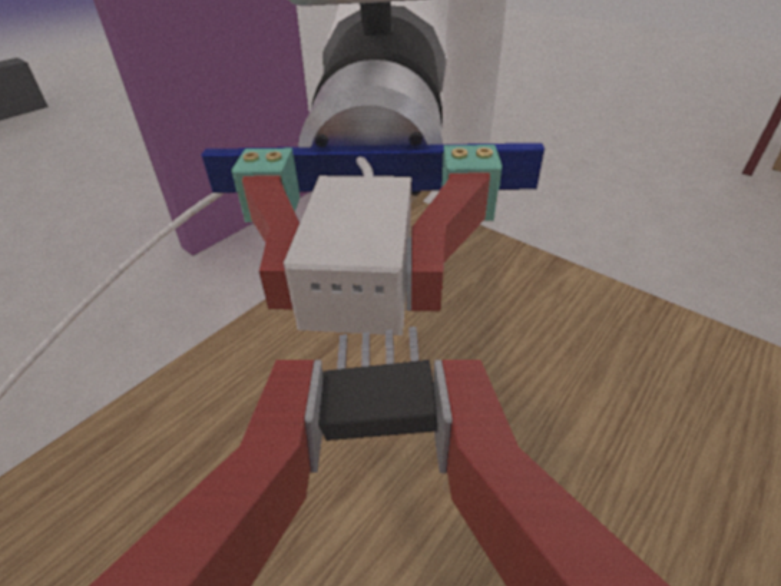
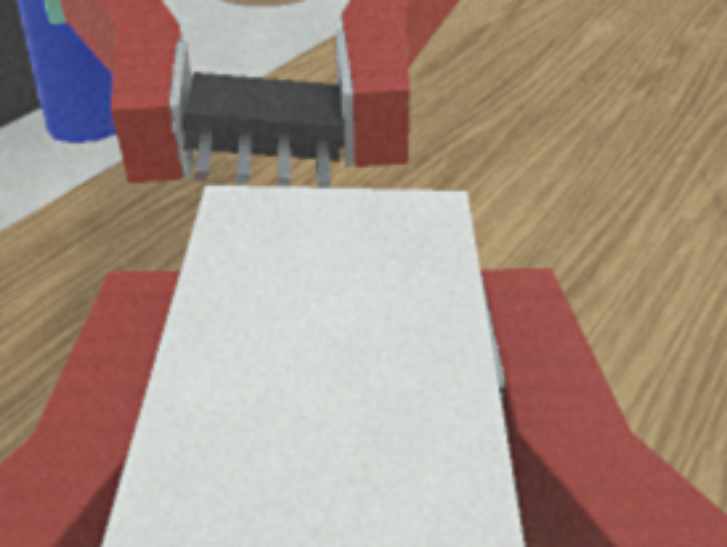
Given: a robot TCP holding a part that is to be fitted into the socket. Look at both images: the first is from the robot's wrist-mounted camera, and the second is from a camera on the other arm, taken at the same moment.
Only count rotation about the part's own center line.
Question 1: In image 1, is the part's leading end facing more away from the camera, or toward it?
away
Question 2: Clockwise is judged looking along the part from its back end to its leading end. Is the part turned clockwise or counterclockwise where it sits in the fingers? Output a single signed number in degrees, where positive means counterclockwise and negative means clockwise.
+9.9
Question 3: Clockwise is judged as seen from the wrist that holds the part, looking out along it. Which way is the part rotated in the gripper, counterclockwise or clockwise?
counterclockwise
